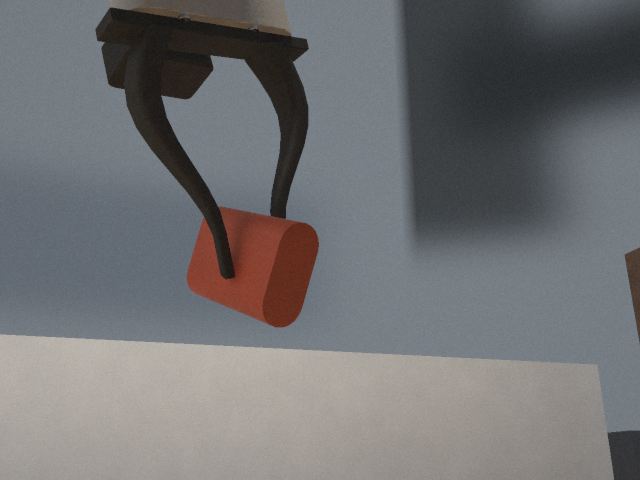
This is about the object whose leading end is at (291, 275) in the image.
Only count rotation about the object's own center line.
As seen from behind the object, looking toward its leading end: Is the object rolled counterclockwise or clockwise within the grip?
counterclockwise

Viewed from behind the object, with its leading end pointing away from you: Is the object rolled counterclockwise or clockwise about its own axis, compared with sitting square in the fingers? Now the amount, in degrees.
counterclockwise, 18°
